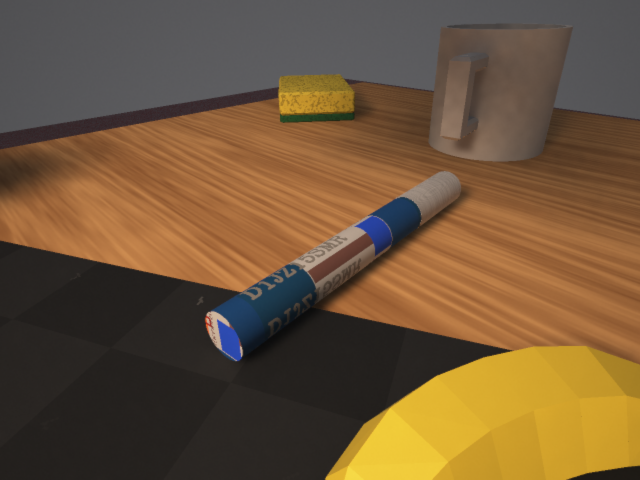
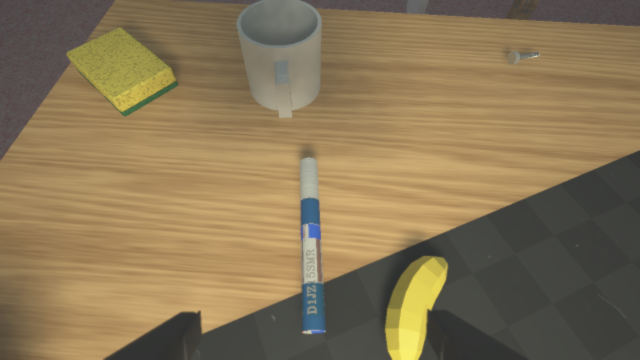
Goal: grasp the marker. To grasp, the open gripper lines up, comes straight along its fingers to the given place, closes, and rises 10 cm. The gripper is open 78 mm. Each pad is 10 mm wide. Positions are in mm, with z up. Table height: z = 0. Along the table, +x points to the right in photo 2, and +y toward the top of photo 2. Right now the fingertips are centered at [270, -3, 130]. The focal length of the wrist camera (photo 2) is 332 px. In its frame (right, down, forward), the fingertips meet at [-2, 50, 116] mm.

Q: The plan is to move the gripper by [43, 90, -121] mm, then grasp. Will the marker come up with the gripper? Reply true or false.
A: false

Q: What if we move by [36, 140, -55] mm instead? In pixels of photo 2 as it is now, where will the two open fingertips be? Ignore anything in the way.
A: [311, 124] and [421, 124]

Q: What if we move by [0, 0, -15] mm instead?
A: [212, 330] and [415, 328]

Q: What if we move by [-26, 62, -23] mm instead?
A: [185, 198] and [340, 198]

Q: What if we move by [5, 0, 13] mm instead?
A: [205, 317] and [453, 315]

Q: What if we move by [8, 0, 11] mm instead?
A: [218, 318] and [461, 316]

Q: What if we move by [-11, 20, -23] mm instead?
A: [201, 282] and [379, 281]

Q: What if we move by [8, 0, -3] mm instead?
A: [227, 325] and [446, 323]
